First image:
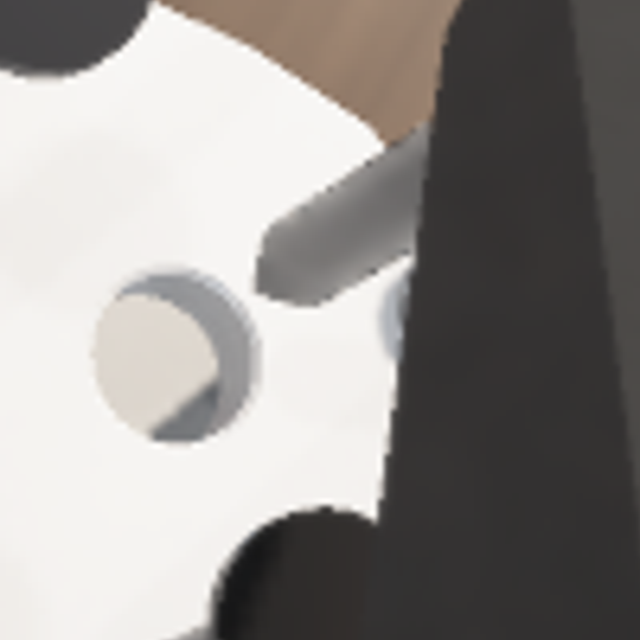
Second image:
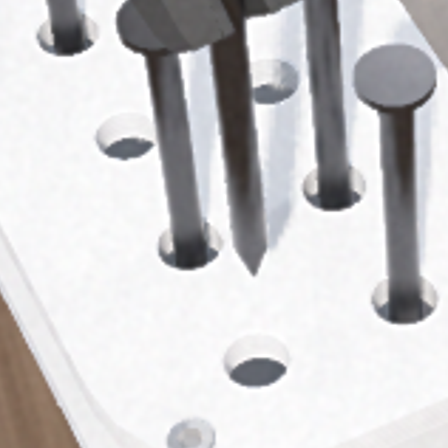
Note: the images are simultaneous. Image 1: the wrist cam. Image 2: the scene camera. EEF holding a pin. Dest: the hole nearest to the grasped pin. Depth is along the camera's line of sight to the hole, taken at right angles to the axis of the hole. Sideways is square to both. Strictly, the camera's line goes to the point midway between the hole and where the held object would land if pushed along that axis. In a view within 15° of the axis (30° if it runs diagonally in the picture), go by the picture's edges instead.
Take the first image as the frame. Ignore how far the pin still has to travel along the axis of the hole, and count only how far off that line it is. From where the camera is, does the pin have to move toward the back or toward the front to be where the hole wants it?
back

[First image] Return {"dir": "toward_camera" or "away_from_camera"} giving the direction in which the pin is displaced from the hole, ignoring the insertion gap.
{"dir": "toward_camera"}
